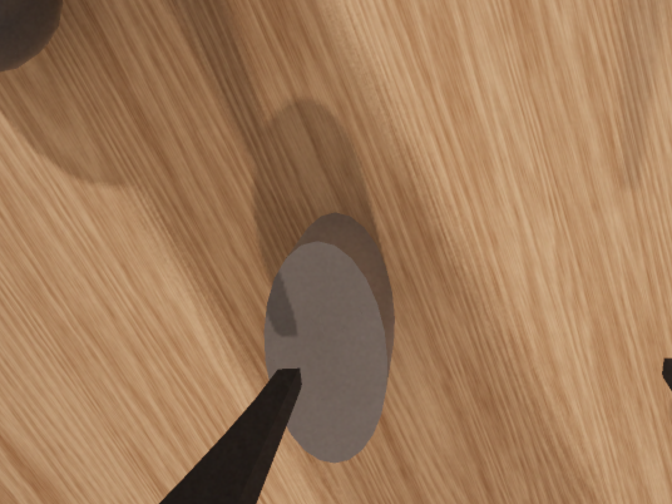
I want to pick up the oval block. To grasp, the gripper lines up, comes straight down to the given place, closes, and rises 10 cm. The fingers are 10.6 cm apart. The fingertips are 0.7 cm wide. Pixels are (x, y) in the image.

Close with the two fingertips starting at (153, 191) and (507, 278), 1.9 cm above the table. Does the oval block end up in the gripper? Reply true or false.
false
